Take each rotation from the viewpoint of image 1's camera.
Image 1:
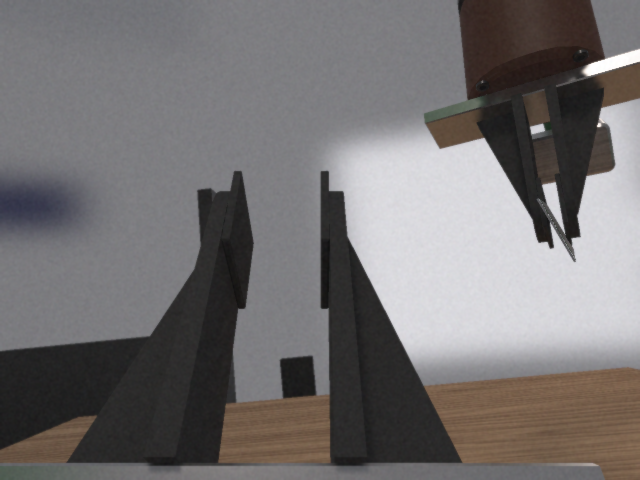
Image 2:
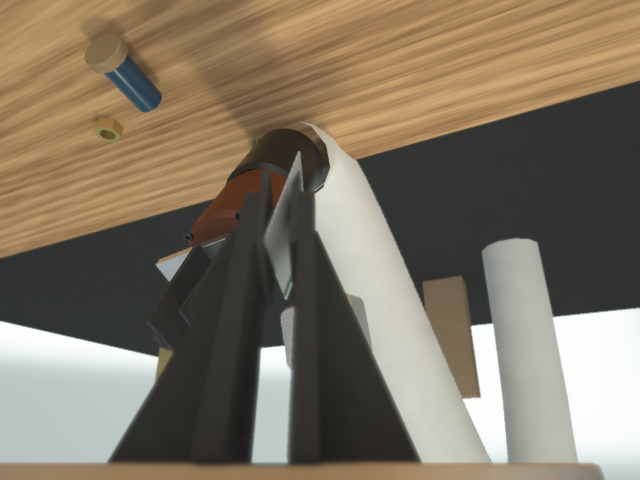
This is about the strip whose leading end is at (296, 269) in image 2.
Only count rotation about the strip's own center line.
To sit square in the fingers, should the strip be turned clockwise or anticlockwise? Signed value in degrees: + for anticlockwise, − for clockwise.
-19
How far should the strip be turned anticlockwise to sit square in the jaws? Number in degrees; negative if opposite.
-19
